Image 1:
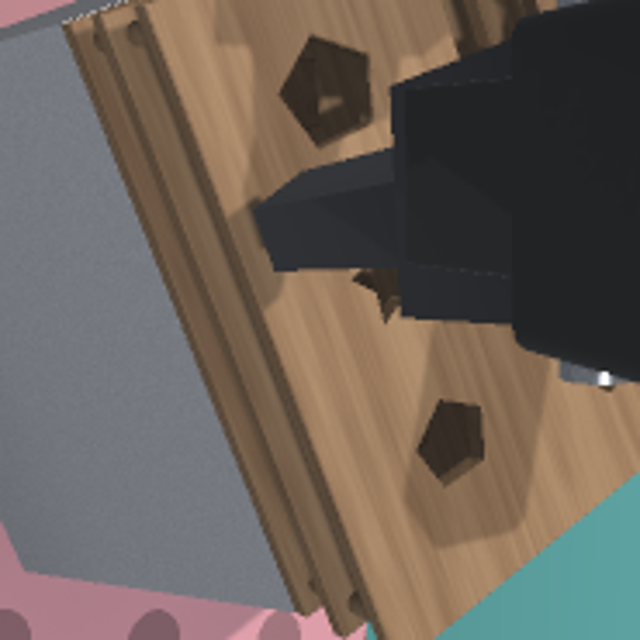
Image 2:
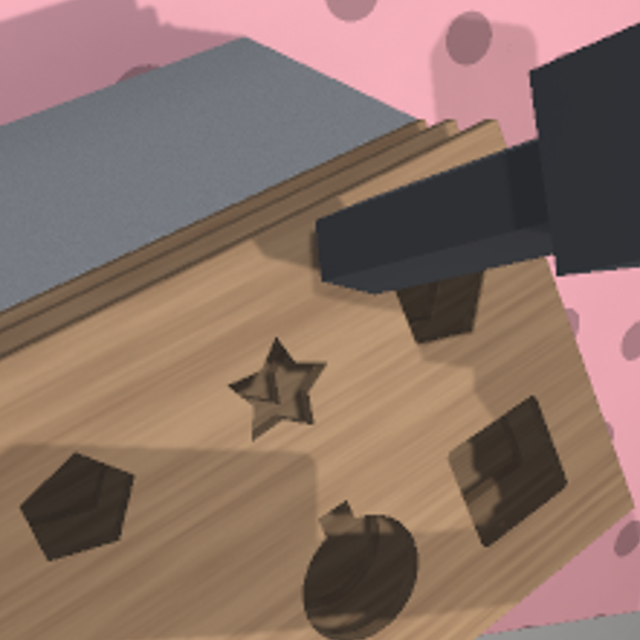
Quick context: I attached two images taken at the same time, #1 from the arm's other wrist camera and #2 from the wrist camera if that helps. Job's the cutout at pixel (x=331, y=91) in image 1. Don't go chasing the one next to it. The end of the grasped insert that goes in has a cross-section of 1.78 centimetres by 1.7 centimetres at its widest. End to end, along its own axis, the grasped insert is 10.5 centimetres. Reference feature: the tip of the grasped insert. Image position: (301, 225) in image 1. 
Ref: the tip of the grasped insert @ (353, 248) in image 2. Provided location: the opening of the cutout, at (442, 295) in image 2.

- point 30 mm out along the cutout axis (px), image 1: (430, 83)
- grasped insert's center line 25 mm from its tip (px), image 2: (425, 227)
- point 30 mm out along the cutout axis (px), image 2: (520, 317)
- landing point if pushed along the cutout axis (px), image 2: (332, 243)
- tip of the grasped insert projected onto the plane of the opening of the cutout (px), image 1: (272, 223)
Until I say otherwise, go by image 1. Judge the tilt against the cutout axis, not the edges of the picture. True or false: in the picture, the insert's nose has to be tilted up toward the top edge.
True
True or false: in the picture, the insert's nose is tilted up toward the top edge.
False
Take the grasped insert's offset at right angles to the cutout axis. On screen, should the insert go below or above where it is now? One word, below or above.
above
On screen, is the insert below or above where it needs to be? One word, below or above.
below
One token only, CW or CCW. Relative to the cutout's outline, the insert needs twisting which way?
CCW
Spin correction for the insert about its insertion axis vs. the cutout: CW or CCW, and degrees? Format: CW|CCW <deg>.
CCW 22.7
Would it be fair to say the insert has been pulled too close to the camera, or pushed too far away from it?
pulled
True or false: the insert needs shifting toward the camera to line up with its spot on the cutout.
False
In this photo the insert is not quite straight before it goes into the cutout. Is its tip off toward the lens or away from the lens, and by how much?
Away from the lens, 13.2°
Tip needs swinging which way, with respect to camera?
Toward the camera.
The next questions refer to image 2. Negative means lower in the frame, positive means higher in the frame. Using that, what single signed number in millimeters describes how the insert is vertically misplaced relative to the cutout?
+4.5 mm
